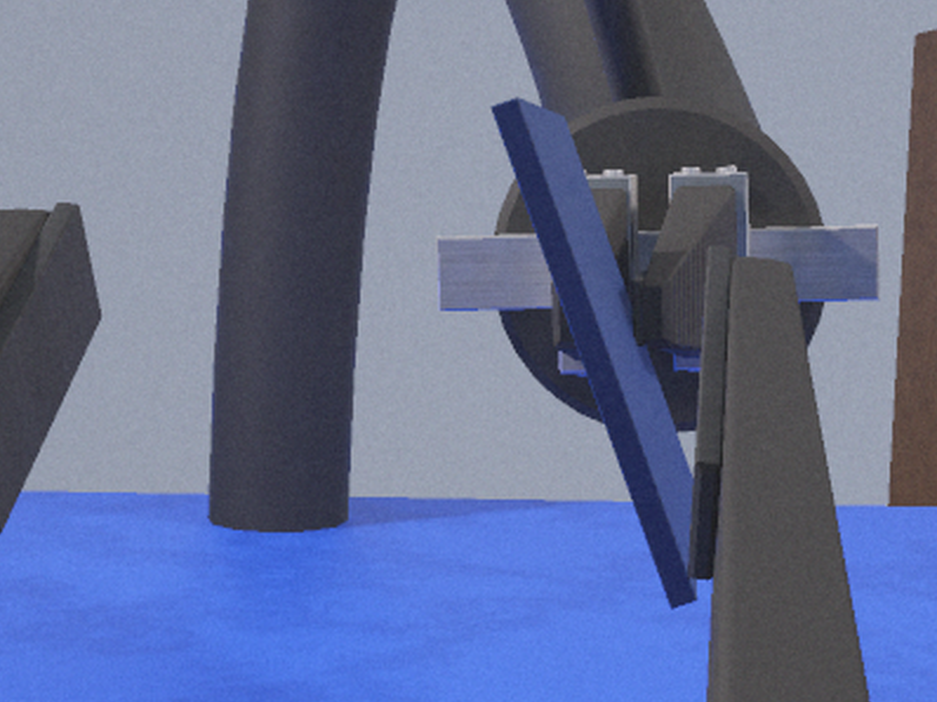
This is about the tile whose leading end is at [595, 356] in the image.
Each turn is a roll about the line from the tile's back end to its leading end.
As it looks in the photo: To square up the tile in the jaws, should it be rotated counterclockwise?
No
